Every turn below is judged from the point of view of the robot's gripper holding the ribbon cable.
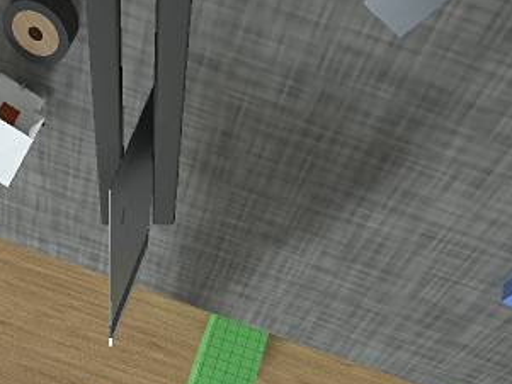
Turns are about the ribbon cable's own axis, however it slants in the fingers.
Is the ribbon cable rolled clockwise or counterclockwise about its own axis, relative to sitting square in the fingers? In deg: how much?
19° clockwise
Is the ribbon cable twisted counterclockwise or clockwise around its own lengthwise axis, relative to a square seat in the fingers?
clockwise
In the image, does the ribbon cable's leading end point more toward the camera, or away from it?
away
